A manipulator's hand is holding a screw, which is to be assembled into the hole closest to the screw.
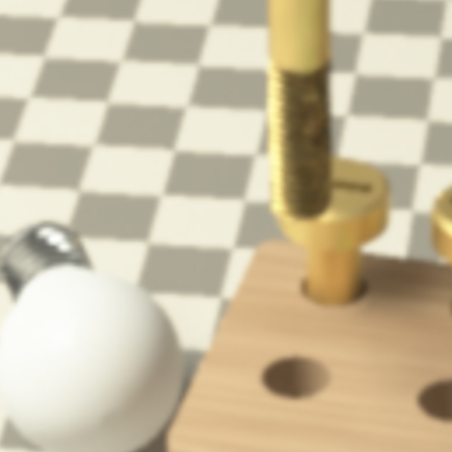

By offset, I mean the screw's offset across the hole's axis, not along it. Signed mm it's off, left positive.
-0.9 mm
